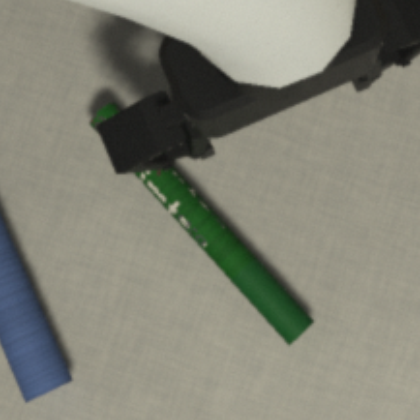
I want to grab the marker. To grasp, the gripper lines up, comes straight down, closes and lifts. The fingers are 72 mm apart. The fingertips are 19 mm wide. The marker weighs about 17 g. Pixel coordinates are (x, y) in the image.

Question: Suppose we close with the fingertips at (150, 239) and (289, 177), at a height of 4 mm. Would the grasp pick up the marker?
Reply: Yes
